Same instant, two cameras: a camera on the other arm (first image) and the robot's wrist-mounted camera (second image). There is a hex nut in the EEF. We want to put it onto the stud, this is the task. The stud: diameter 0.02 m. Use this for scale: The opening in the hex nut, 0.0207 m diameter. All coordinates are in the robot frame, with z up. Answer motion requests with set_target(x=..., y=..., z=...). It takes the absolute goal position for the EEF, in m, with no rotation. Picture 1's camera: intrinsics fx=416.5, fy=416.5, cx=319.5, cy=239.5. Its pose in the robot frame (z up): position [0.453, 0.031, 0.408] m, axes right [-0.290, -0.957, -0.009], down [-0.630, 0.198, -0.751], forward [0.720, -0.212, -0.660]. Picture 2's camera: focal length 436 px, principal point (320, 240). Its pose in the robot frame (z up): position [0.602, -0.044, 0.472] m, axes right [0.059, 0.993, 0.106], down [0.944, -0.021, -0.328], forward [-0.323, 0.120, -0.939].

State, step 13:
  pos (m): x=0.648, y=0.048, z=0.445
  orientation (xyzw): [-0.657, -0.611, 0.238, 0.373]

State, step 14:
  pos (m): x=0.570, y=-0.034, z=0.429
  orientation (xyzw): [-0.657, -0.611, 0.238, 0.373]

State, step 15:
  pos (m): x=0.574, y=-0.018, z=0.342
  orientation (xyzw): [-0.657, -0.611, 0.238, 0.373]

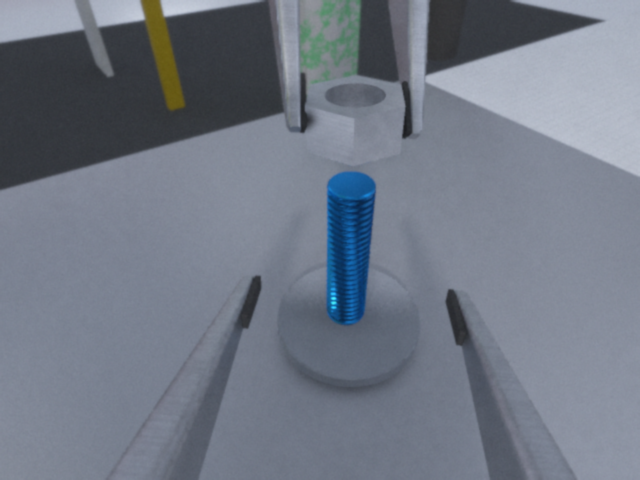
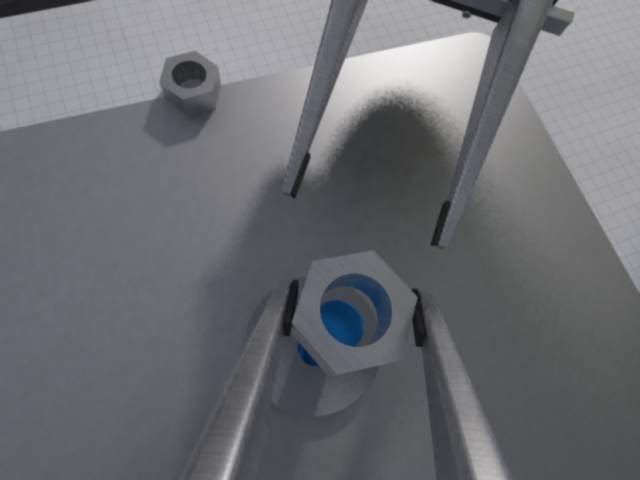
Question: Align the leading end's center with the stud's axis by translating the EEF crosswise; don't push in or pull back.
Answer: set_target(x=0.574, y=-0.018, z=0.342)
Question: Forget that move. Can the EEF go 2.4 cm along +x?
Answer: set_target(x=0.598, y=-0.018, z=0.342)
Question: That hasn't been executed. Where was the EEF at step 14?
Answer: x=0.570, y=-0.034, z=0.429
